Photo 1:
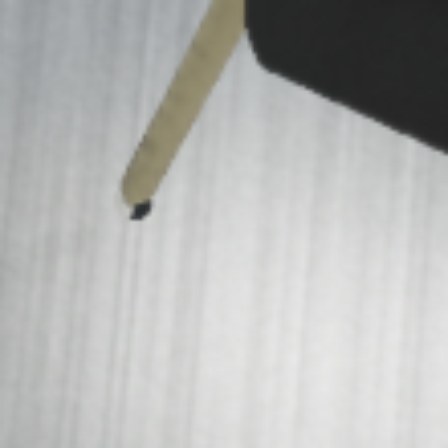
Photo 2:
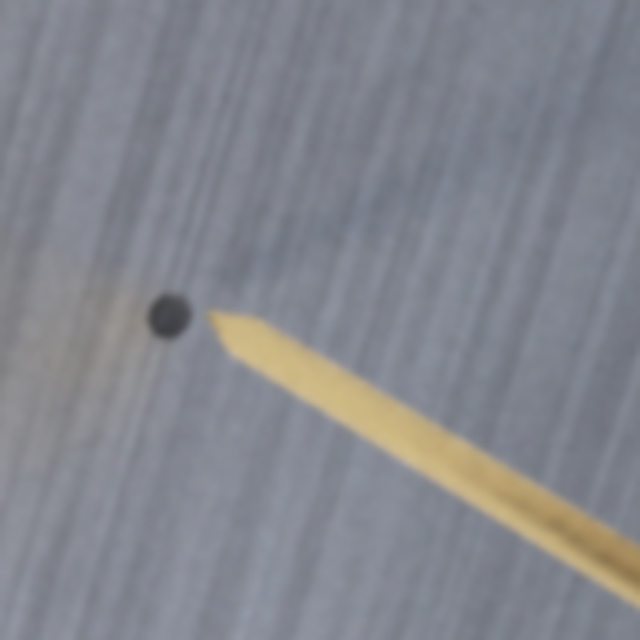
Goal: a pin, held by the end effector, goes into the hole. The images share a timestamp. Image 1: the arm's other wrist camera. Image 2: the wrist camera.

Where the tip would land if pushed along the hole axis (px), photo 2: (189, 310)
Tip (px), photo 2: (208, 313)
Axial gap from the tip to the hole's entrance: 2.0 mm
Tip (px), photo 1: (128, 204)
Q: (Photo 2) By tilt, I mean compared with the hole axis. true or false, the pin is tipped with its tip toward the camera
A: true
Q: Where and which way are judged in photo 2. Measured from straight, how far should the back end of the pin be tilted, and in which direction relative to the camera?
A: 11°, toward the camera
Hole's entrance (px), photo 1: (133, 202)
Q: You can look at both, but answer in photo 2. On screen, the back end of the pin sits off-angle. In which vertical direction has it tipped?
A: Down
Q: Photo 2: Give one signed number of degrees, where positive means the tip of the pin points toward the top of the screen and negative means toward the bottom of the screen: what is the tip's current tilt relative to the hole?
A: 15
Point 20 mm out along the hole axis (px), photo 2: (373, 351)
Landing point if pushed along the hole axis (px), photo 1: (117, 207)
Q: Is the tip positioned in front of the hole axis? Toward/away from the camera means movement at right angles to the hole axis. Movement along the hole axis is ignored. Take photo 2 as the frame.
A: No
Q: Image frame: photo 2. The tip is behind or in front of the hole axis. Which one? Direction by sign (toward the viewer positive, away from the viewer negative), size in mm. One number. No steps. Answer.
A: -1.1
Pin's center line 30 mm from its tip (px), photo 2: (595, 549)
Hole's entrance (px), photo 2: (169, 316)
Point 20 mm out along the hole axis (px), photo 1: (259, 174)
